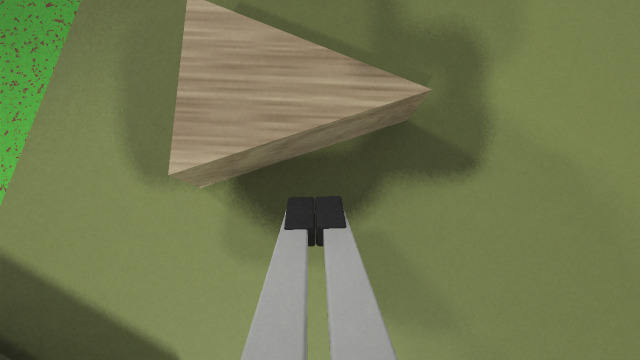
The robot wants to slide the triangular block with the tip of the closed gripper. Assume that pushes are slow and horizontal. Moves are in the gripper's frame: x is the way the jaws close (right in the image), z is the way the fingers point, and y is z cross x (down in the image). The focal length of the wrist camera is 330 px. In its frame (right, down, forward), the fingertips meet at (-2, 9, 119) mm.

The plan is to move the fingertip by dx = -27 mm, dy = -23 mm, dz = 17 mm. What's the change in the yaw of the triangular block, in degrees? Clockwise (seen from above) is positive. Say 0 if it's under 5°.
22

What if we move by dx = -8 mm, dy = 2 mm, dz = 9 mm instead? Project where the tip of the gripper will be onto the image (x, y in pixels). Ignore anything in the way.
(293, 198)

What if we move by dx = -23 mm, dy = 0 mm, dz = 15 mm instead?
(255, 188)
